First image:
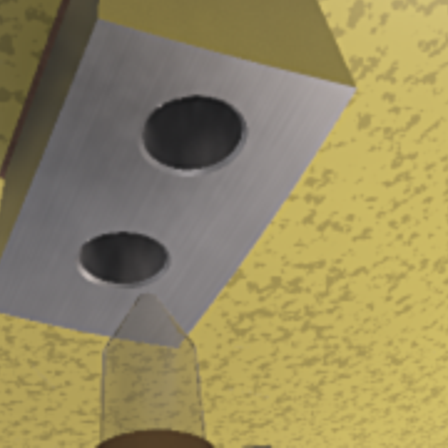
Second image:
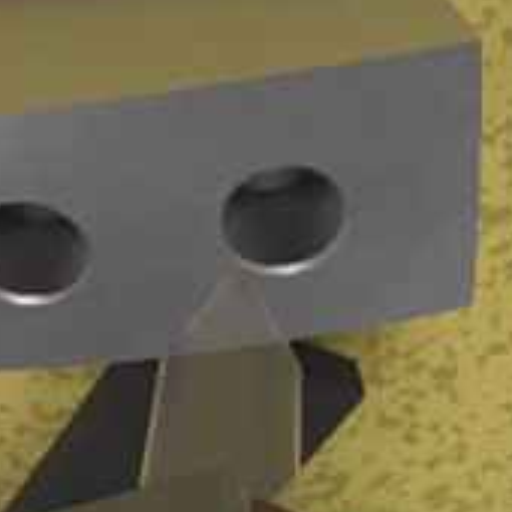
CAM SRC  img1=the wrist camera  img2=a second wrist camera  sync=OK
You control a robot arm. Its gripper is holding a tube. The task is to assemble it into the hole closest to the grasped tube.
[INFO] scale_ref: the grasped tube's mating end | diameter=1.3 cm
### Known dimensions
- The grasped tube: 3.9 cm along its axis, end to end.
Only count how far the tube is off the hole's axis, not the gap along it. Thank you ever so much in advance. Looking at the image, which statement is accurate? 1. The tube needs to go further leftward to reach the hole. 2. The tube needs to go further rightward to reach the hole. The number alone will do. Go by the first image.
1
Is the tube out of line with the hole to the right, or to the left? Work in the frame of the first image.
right
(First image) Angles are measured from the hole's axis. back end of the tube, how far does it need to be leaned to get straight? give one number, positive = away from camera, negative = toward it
+8°
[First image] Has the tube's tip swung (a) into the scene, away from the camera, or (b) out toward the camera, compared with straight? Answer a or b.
a
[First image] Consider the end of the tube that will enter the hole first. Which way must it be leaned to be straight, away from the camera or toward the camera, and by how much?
Toward the camera, 8°
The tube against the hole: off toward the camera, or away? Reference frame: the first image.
toward the camera
